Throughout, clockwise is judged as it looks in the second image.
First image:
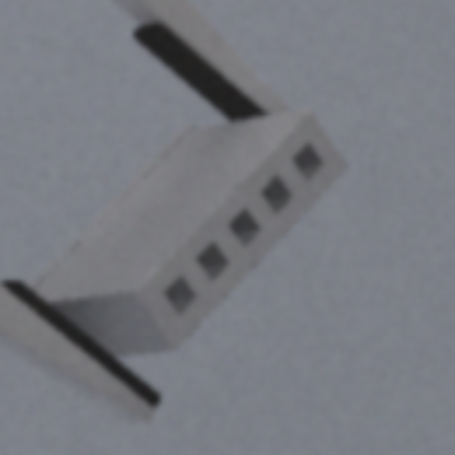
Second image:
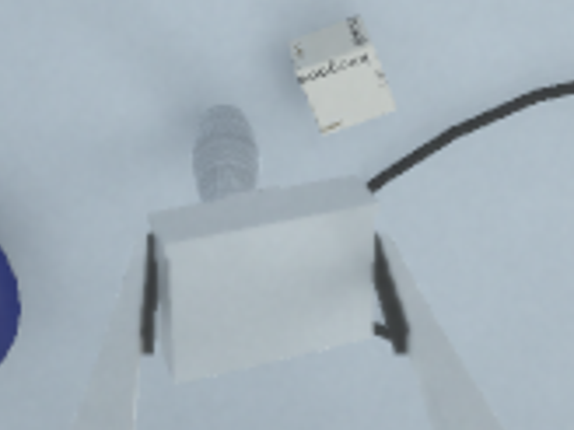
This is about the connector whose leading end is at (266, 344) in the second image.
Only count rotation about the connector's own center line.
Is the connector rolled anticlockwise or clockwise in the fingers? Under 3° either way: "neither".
anticlockwise
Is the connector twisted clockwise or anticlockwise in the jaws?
anticlockwise
